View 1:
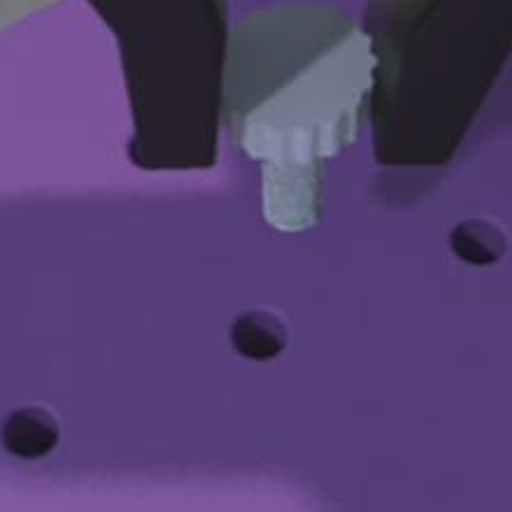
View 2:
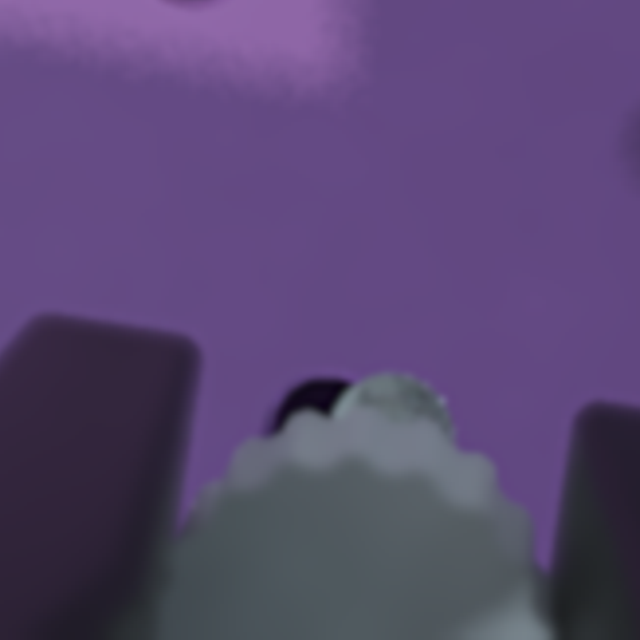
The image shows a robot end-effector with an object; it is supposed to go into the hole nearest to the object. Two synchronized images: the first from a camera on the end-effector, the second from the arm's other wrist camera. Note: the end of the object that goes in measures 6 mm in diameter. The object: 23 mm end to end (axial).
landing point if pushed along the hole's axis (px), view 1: (279, 284)
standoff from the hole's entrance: 16 mm
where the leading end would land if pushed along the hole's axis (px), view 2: (388, 332)

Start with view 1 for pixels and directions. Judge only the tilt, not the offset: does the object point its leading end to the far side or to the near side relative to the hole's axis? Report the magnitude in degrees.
far side, 1 degree

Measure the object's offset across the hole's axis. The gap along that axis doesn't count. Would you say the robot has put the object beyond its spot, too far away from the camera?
Yes

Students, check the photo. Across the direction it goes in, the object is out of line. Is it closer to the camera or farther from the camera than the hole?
Farther
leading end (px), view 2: (392, 434)
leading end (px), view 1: (292, 208)
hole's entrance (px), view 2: (326, 436)
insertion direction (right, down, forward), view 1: [0.06, 0.42, 0.90]
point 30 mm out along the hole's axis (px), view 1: (281, 180)
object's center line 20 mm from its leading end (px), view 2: (355, 624)

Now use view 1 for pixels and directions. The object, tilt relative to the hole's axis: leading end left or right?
right

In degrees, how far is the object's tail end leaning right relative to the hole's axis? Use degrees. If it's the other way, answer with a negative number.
-5
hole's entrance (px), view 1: (260, 332)
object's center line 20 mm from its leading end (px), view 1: (293, 87)

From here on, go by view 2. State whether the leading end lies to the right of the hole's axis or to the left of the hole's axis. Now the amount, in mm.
right, 3 mm

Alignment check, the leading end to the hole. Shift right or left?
left

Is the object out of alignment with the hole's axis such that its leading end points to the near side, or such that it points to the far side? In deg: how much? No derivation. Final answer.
far side, 1 degree
